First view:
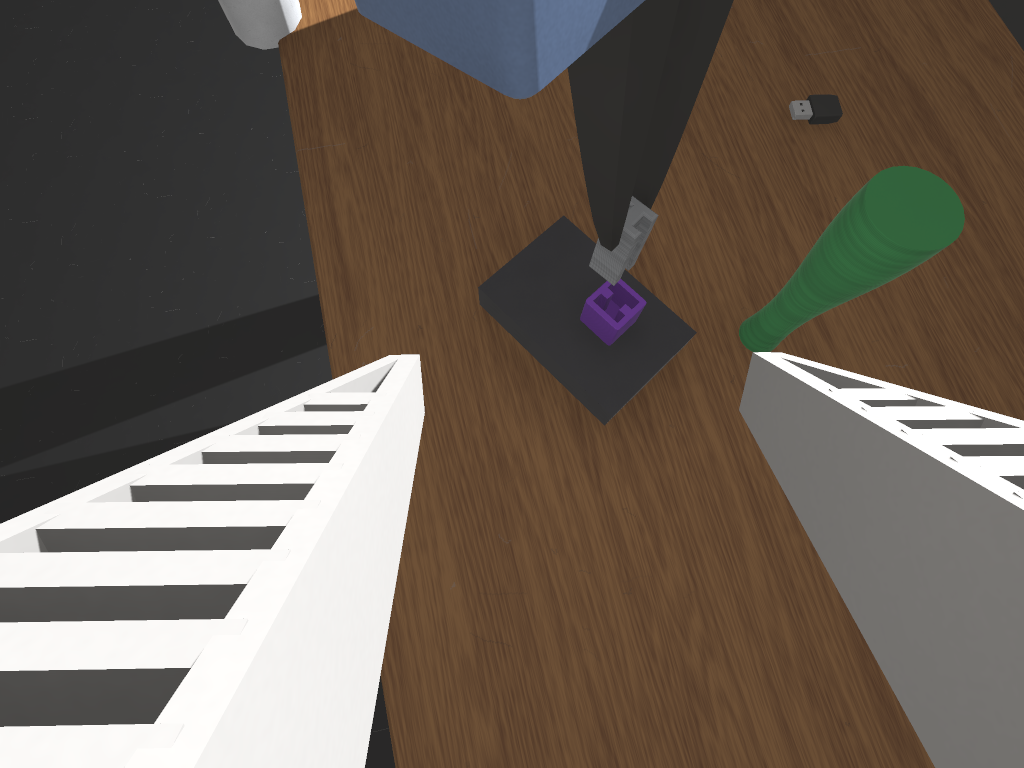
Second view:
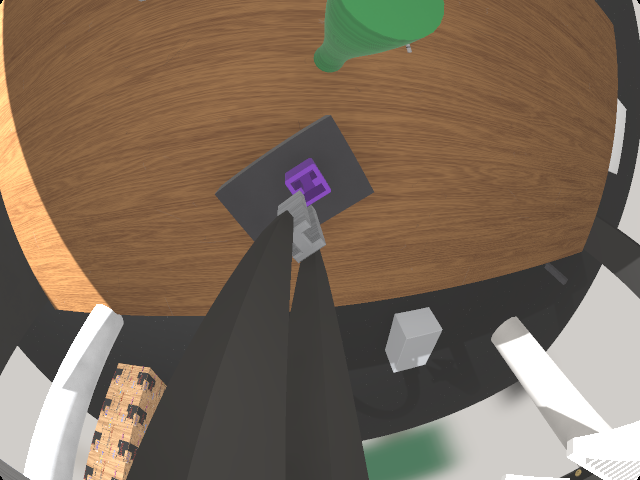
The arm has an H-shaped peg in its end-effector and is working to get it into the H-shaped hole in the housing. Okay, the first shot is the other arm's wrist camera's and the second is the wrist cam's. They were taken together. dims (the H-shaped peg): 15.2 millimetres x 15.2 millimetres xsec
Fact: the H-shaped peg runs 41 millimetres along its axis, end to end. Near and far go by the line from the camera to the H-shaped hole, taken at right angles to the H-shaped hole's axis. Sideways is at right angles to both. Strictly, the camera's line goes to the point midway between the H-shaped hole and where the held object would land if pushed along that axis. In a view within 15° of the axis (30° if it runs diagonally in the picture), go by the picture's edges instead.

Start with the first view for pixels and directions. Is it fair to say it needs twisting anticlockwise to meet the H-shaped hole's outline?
No
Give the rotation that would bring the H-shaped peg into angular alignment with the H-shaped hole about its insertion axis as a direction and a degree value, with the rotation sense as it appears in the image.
clockwise 4 deg
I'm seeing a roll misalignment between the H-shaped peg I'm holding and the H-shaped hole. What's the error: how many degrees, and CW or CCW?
4° CCW
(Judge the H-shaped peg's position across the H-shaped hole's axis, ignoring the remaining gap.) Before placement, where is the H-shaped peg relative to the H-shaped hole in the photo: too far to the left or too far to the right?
It's too far to the left.
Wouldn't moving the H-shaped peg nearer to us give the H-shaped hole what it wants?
Yes
